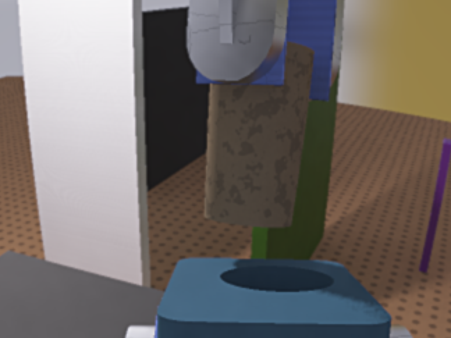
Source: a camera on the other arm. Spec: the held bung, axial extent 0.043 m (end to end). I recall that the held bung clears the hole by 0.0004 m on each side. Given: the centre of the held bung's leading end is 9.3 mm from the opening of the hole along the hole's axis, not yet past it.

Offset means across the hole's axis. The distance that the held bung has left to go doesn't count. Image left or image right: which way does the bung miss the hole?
Image left
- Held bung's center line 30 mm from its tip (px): (259, 98)
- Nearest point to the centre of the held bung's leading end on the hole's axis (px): (278, 234)
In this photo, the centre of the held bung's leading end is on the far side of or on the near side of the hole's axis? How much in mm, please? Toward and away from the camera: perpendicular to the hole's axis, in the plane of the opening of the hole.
Far side, 21.7 mm
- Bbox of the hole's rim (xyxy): [220, 265, 334, 292]
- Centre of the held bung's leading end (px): (247, 220)
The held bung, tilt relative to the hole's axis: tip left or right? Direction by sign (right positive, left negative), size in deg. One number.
-4
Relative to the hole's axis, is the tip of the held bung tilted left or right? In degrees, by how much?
Left, 4 degrees
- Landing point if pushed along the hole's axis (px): (246, 257)
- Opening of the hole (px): (277, 277)
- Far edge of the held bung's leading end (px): (248, 214)
